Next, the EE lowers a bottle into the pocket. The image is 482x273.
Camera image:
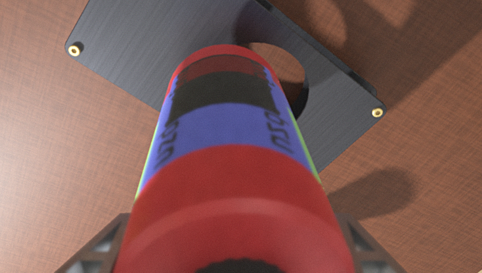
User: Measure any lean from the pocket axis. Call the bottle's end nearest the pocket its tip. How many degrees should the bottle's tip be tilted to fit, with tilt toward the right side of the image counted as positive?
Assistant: 4.9°

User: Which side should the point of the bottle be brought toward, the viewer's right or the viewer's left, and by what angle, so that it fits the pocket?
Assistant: The viewer's right, 4.9°

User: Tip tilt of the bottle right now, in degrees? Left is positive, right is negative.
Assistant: +4.9°

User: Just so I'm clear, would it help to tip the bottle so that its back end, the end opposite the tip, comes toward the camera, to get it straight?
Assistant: No

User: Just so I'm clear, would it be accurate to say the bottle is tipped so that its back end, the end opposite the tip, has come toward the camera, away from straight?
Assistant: Yes

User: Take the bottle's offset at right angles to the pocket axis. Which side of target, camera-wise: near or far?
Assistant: Near.

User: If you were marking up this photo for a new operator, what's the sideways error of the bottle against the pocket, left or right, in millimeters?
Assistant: Left, 15 mm

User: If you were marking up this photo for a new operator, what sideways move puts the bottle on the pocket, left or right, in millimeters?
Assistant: Right, 15 mm

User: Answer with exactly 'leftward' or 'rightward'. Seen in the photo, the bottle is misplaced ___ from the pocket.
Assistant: leftward
